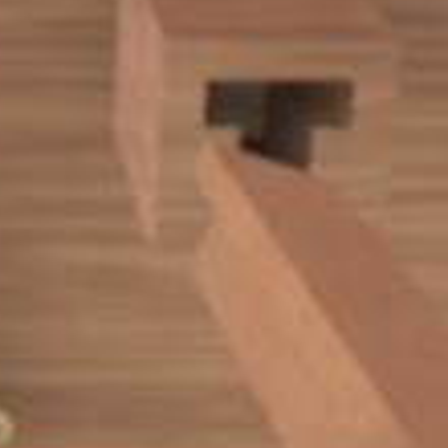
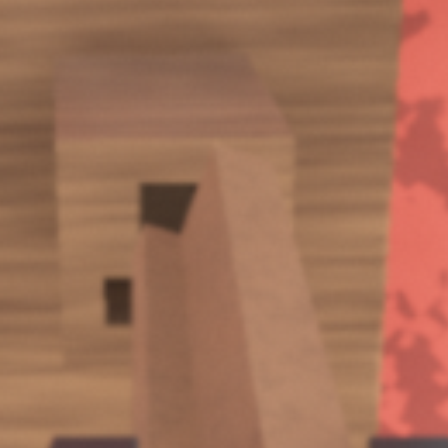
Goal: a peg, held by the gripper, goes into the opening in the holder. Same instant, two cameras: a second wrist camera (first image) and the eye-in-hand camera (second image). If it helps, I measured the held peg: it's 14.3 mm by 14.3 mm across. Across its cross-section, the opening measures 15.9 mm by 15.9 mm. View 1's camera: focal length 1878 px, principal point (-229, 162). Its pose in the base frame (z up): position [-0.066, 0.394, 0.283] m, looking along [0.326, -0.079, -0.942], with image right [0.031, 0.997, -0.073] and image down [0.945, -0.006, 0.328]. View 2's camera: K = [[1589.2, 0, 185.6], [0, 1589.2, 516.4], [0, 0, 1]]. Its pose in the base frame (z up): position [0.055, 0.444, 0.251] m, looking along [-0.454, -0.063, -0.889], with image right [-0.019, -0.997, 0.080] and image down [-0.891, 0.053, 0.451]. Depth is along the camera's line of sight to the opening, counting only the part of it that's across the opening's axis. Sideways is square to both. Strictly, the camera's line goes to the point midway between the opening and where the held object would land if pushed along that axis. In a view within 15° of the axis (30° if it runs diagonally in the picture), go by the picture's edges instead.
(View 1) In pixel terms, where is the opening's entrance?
(274, 149)
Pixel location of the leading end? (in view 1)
(243, 220)
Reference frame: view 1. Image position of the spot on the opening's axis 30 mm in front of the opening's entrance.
(331, 250)
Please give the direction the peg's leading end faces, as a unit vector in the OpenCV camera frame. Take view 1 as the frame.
[0.02, -0.31, 0.95]
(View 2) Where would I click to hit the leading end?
(219, 216)
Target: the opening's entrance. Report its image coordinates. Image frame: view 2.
(176, 254)
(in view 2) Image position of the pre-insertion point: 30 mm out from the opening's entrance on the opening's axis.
(200, 354)
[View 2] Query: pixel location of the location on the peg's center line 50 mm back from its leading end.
(250, 417)
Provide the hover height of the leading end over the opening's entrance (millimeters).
6.3 mm
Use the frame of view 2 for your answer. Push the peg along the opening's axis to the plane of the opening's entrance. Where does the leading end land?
(213, 199)
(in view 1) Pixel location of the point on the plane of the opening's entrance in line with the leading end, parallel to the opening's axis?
(233, 199)
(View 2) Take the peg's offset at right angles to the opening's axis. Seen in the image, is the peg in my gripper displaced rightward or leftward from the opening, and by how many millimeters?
Rightward, 5.5 mm
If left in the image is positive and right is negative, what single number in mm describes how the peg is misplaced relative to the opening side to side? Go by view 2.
-5.5 mm
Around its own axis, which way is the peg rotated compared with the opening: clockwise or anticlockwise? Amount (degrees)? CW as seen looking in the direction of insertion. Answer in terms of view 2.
clockwise, 19°
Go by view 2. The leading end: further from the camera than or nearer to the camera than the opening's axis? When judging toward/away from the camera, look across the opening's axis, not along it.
nearer
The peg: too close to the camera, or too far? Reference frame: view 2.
Too close
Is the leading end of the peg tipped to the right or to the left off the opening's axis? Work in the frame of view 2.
right
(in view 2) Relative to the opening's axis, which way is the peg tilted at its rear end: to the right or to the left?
left
